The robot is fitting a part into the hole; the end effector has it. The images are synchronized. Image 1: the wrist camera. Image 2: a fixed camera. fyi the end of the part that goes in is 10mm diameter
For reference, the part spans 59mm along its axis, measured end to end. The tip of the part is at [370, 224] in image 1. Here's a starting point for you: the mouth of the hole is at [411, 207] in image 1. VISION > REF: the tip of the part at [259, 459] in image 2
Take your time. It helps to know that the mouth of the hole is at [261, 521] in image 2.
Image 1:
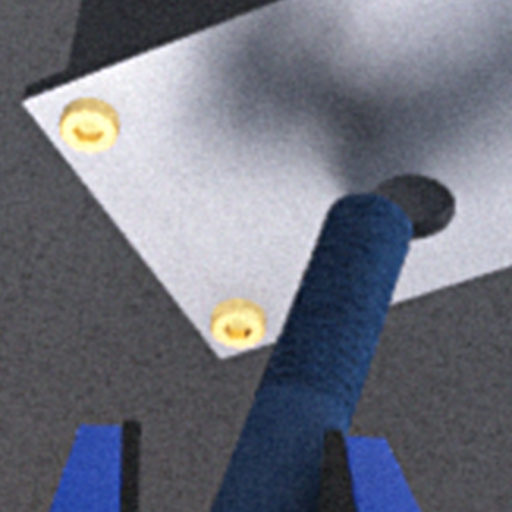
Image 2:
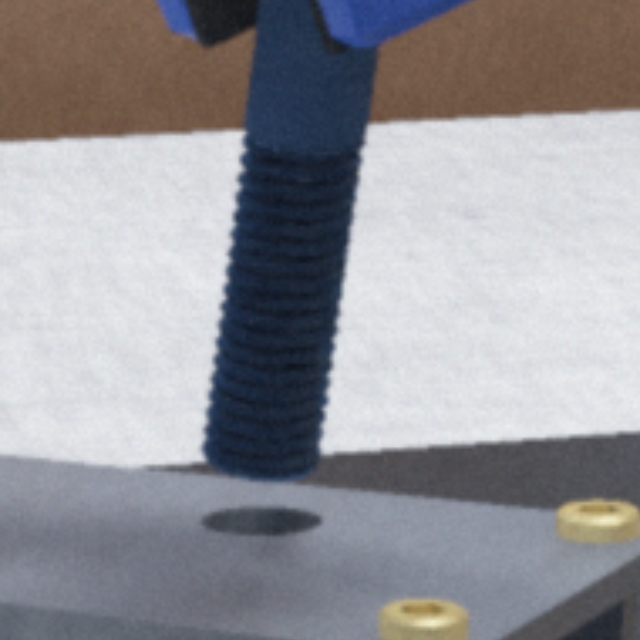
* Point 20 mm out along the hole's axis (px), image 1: [413, 337]
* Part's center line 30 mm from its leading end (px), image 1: [297, 425]
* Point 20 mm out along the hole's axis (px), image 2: [260, 289]
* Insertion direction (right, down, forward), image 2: [0.06, 0.96, 0.26]
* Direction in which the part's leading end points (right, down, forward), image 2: [-0.02, 0.89, 0.46]
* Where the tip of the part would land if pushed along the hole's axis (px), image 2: [259, 538]
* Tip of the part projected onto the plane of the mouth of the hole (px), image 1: [370, 182]
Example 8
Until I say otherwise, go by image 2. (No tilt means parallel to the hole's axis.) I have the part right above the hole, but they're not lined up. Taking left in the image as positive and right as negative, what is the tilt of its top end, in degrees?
-7°
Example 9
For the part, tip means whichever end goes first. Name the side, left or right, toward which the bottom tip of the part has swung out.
left
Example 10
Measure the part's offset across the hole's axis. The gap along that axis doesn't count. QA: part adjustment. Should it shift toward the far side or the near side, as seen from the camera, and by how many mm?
Far side, 5.9 mm
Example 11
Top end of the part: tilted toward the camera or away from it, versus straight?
Toward
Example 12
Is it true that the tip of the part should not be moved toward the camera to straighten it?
No
